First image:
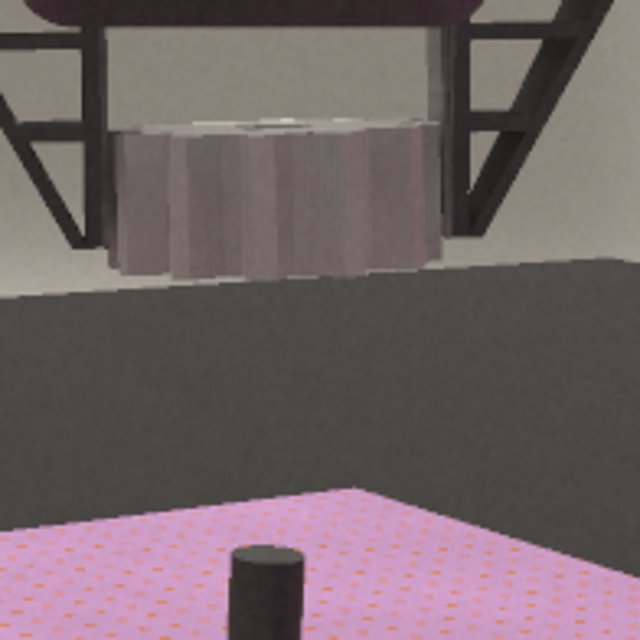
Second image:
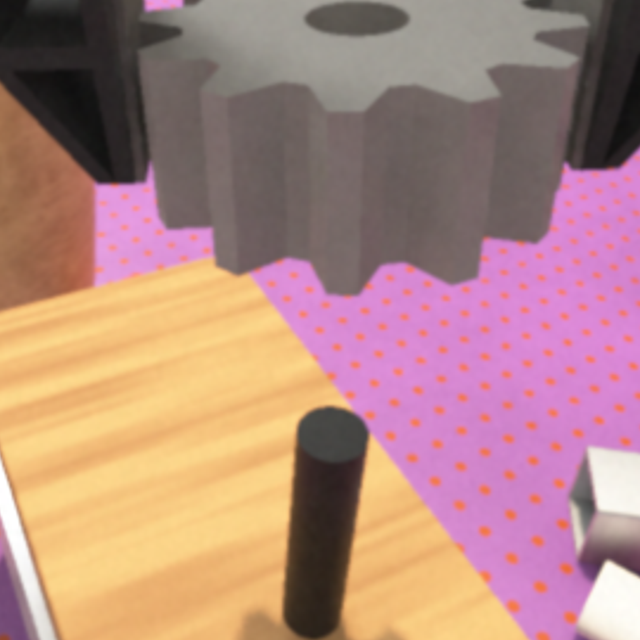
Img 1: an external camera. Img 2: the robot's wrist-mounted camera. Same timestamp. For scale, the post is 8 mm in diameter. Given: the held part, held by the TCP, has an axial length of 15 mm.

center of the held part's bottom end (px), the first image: (275, 263)
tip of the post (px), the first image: (268, 554)
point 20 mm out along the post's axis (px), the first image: (277, 365)
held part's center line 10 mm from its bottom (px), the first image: (273, 169)
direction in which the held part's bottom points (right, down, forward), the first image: [0.03, 1.00, -0.05]
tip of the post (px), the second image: (332, 432)
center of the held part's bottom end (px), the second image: (353, 177)
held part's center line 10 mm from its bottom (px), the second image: (355, 72)
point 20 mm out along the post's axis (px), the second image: (349, 289)
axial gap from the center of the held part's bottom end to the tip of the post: 30 mm
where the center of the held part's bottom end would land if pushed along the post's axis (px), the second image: (327, 410)
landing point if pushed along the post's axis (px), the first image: (262, 546)
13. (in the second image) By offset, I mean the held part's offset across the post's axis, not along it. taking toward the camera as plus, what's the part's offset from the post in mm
-3 mm
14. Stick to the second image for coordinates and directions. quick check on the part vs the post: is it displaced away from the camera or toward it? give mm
away from the camera, 3 mm
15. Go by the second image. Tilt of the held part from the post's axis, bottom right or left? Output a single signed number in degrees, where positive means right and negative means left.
4
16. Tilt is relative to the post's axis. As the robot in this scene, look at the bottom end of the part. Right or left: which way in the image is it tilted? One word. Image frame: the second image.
right
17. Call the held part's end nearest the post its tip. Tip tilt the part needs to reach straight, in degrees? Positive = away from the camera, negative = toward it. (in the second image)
+2°
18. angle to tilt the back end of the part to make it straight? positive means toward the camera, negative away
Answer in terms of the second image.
+2°
